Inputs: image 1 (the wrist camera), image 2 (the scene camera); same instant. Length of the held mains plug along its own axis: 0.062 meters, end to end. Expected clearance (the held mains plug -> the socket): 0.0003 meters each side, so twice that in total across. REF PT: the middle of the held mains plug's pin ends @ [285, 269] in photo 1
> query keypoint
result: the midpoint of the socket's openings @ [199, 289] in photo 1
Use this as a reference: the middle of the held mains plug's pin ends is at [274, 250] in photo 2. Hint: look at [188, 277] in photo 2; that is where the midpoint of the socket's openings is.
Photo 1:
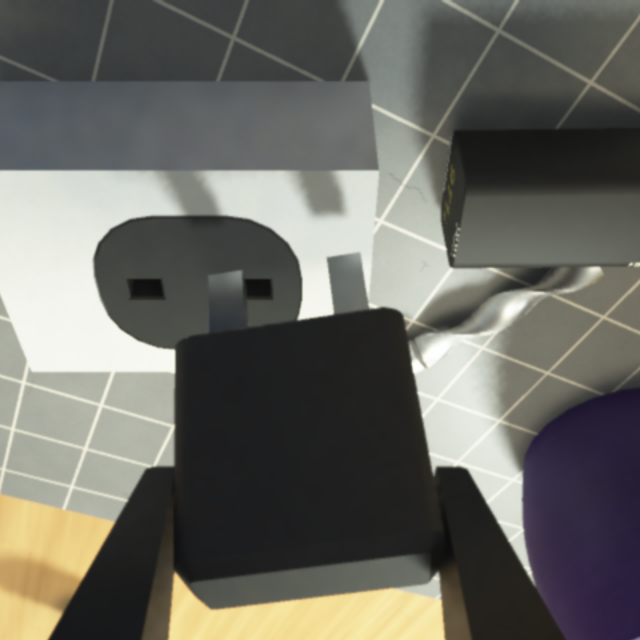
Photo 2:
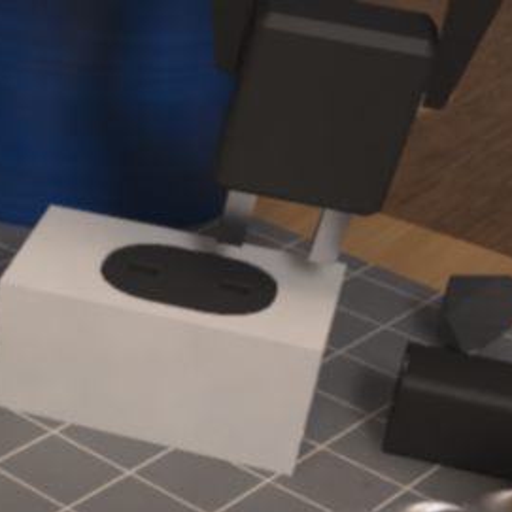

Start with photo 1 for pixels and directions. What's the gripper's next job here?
Swing the held mains plug's tail end 6 degrees to the left and 8 degrees nearer to the camera, pivoting on its leading end. Twist it 8 degrees clockwise, as seen from its tail end. Shift the held mains plug 16.1 mm to the left and 12.2 mm further from the camera. Then guide it straight in.
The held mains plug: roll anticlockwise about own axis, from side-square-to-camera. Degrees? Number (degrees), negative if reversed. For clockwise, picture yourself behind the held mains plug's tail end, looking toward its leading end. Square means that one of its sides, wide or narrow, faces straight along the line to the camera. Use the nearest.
5
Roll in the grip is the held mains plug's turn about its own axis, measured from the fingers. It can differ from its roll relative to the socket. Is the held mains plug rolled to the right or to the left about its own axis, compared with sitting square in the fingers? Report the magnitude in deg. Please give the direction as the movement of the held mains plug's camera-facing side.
Left, 7 degrees
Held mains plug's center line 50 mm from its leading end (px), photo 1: [307, 509]
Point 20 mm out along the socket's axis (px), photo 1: [190, 357]
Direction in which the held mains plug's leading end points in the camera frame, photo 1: [-0.08, -0.87, 0.48]
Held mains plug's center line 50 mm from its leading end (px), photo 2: [333, 63]
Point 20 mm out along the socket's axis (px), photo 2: [203, 200]
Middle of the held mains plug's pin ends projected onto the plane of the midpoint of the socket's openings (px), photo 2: [269, 276]
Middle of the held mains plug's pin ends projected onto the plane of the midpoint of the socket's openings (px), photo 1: [285, 247]
